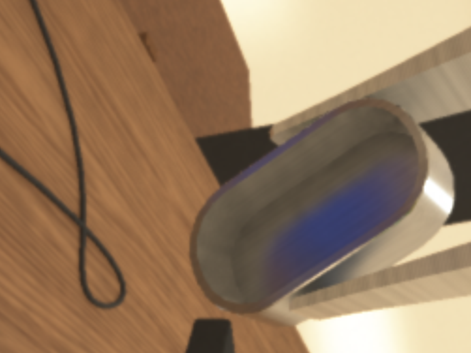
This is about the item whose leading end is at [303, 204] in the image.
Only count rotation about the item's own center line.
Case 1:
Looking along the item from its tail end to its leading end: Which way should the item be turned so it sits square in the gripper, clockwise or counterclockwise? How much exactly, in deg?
Counterclockwise, 18.2°
